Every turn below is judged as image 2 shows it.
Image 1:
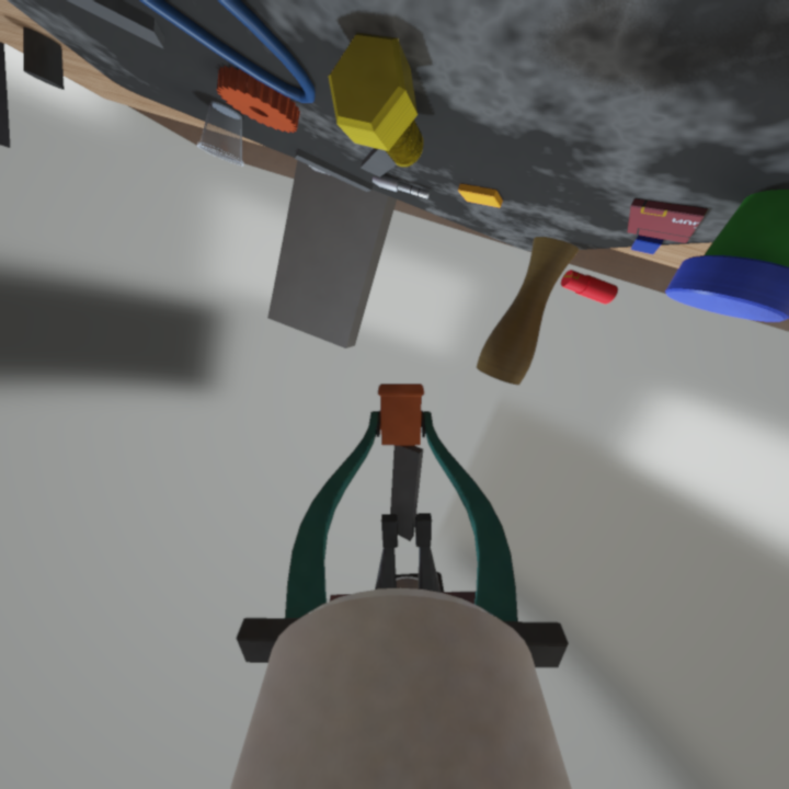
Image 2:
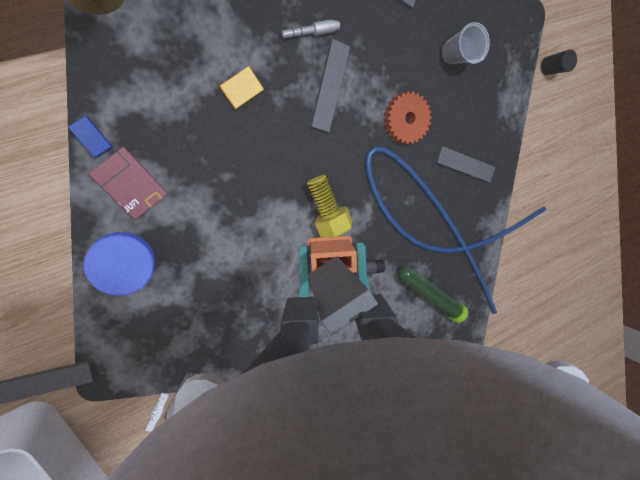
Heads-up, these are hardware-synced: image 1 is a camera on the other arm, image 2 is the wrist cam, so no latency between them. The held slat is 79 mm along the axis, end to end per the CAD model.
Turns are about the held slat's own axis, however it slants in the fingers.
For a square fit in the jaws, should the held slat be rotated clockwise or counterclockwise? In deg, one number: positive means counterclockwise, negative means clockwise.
-31
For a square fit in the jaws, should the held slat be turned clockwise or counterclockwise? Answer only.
Clockwise
